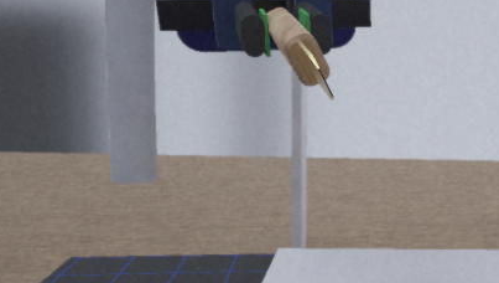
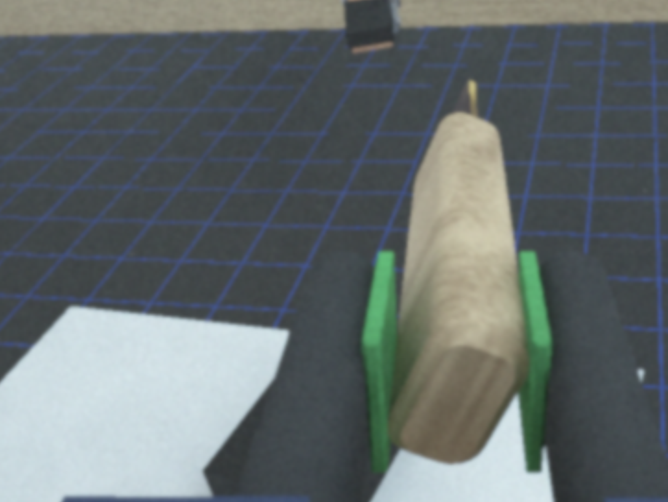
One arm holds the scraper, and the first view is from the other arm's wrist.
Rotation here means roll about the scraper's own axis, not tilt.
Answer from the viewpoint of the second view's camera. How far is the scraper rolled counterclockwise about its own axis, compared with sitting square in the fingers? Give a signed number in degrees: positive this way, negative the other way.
-24

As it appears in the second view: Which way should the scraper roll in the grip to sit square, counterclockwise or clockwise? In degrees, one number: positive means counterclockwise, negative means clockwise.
24
